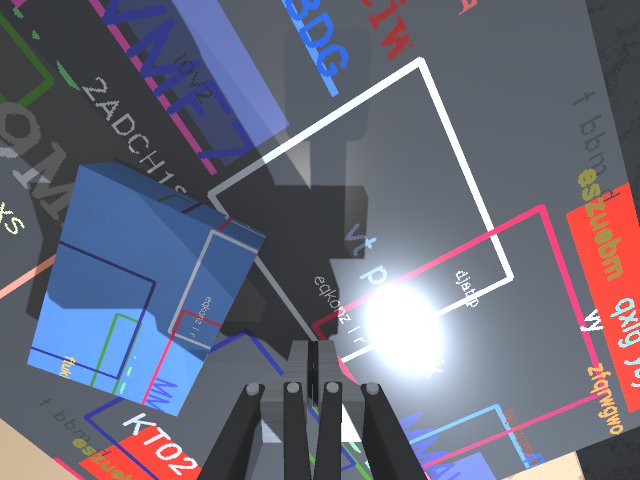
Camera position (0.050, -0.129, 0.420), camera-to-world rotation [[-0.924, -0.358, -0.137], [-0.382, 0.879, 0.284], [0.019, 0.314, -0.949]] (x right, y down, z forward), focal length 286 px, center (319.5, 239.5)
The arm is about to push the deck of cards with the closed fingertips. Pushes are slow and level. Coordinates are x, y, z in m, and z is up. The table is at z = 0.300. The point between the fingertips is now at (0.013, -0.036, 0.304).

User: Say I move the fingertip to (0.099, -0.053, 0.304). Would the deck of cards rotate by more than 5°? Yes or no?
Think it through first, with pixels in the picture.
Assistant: The push goes from (313, 357) to (144, 268).
In the picture, it goes mostly left.
The center of mass is at (148, 298). Projected to the push's height, it's at (154, 292).
The push's line passes above the center of mass.
Pushing left, above the center of mass, turns it counterclockwise.
Answer: Yes
